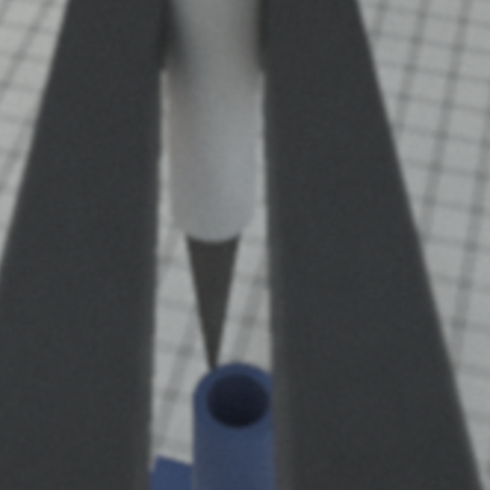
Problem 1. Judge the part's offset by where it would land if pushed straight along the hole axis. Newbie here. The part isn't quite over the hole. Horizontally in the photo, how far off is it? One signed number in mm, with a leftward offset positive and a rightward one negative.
+3.0 mm
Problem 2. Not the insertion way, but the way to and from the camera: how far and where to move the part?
3.3 mm closer to the camera
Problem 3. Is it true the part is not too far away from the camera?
No
